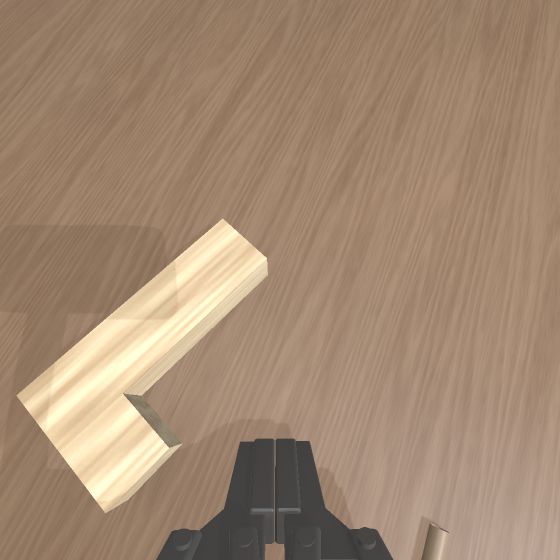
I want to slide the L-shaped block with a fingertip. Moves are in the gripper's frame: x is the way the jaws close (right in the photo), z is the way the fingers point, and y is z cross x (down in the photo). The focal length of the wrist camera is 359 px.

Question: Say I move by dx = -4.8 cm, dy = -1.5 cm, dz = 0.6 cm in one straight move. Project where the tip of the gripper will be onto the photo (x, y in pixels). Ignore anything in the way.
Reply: [138, 404]

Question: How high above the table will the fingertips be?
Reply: 1.6 cm

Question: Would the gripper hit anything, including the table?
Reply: Yes.
